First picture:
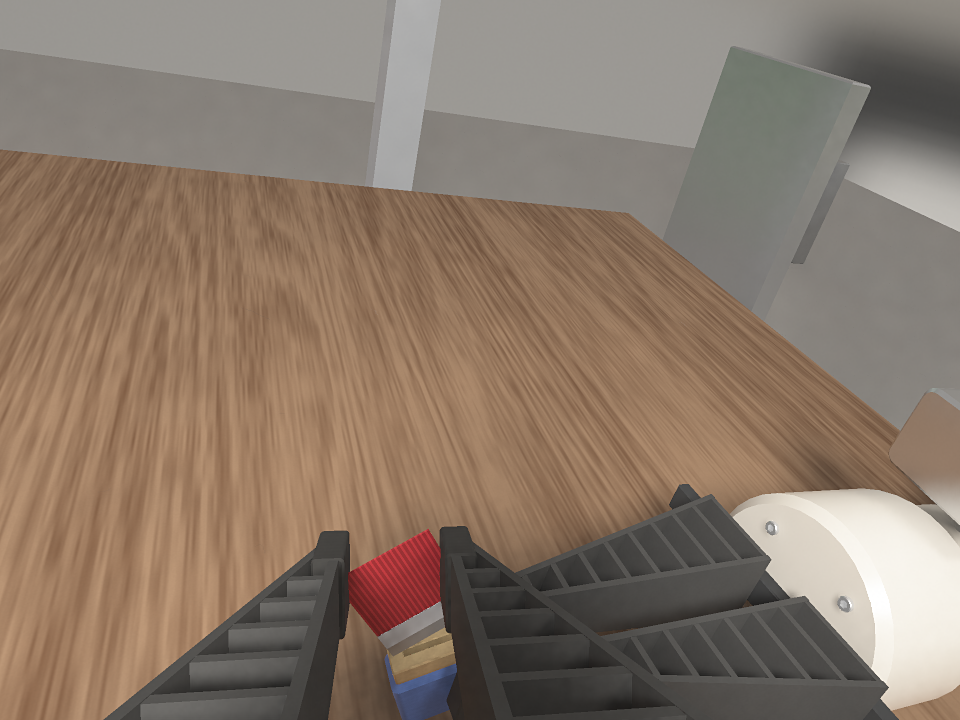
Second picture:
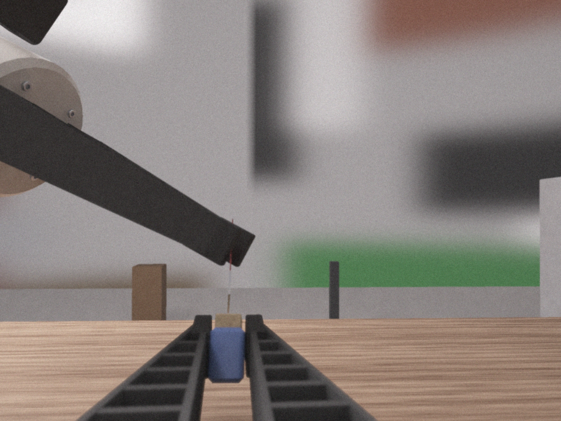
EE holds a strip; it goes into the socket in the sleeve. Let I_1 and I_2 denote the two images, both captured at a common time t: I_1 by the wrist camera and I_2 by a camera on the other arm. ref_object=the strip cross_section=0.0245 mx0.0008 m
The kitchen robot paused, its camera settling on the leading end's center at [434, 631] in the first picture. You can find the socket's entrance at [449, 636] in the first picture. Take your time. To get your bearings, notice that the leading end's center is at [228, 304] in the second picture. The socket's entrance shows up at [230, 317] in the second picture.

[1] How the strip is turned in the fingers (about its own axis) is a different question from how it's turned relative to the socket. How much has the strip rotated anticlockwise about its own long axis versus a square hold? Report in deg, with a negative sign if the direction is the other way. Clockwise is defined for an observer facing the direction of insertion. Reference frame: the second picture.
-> 16

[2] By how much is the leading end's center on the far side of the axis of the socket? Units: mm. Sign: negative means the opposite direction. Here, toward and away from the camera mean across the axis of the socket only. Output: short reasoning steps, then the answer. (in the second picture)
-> The second picture: leading end at [228, 304], socket at [230, 317]
The first picture: leading end at [434, 631], socket at [449, 636]
Let g be the gap along the axis, d the offset away from the second picture's camera, and s the offset to the right in the second picture
s ≈ -0.9 mm
In the second picture it looks 5.4 mm out along the axis: 1.0 g - 0.08 d = 5.4
In the first picture it looks -3.3 mm across the axis (right is positive): -0.99 d - 0.11 s = -3.3
Solving: g = 5.7 mm, d = 3.4 mm
Answer: 3.4

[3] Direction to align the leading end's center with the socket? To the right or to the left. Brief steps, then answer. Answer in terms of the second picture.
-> Leading end at [228, 304], socket at [230, 317]
Gap along the axis ≈ 5.7 mm
Pushed straight in, it lands at [228, 317]
Its miss has a component of 2.1 px to the left
Scale that way ≈ 2.42 px/mm
Offset = 2.1 / 2.42 = 0.9 mm
Answer: right

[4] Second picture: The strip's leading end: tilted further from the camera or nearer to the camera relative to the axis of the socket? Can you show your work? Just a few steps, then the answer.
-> Leading end at [228, 304]
20 mm back along its center line: [230, 260]
If it were straight, that would be at [230, 257]
The difference has a component of 2.1 px further from the camera
At about 0.49 px/mm, that's 2.1 / 0.49 = 4.3 mm
Its rear end leans asin(4.3 / 20) = 12° that way, so its leading end points nearer to the camera
Answer: nearer

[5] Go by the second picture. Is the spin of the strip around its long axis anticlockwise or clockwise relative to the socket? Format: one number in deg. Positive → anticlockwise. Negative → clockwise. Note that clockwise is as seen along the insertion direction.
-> 3

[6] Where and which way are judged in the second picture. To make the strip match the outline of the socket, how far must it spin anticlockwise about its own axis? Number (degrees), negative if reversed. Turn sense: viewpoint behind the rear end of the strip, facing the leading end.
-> -3
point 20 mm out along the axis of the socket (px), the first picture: [437, 589]
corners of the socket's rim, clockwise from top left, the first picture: [402, 650], [493, 617], [495, 622], [404, 656]
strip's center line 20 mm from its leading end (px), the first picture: [405, 589]
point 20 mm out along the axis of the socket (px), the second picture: [232, 269]
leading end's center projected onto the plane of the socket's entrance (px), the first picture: [438, 644]

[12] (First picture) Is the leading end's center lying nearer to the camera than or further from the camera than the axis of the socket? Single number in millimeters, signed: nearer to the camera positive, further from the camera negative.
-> 1.2

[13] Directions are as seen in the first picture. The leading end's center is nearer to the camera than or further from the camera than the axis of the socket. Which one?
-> nearer
